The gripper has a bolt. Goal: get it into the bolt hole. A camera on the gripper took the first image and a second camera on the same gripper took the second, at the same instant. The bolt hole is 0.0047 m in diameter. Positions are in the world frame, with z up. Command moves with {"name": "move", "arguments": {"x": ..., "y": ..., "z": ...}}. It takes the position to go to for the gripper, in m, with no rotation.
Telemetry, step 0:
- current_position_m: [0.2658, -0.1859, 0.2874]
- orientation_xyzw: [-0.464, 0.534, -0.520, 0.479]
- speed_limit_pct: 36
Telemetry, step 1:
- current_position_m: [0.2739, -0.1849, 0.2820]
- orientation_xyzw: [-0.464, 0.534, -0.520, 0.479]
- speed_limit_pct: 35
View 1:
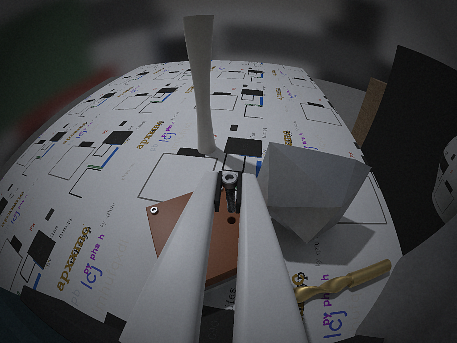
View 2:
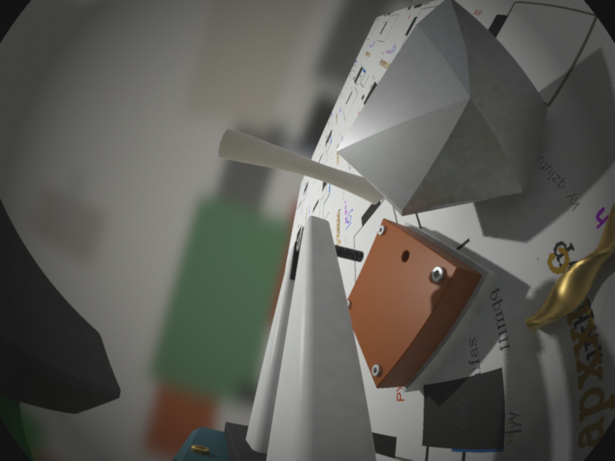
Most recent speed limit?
35%
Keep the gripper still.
{"name": "move", "arguments": {"x": 0.2739, "y": -0.1849, "z": 0.2820}}
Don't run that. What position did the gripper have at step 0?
[0.2658, -0.1859, 0.2874]
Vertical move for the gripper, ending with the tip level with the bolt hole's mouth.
{"name": "move", "arguments": {"x": 0.2739, "y": -0.1849, "z": 0.2606}}
